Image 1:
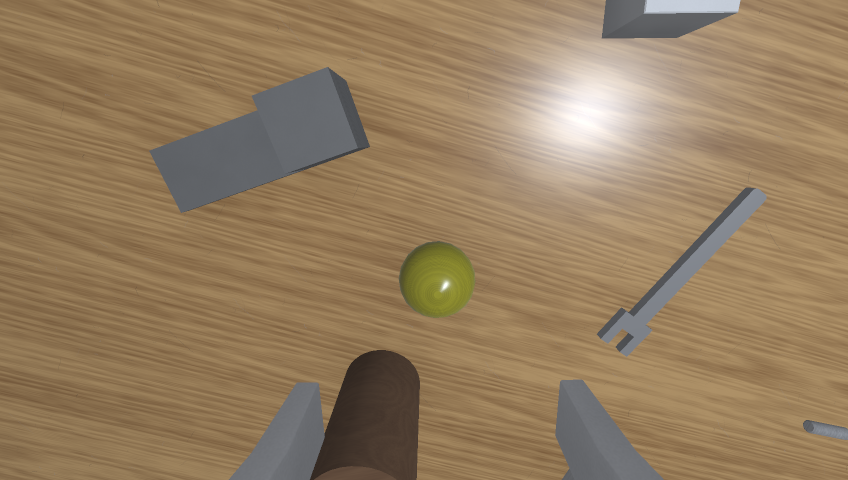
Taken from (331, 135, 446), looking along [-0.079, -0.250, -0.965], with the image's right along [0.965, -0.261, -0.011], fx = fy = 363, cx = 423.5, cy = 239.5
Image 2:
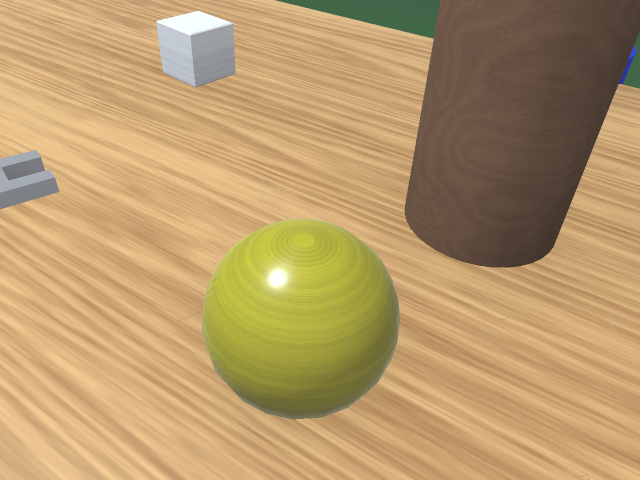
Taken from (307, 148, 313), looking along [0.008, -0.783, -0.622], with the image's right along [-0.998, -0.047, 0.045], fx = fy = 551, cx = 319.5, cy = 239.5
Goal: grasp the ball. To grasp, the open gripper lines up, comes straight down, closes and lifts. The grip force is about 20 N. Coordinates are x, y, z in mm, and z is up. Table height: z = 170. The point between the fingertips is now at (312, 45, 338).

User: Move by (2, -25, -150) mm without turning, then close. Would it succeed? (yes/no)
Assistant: yes
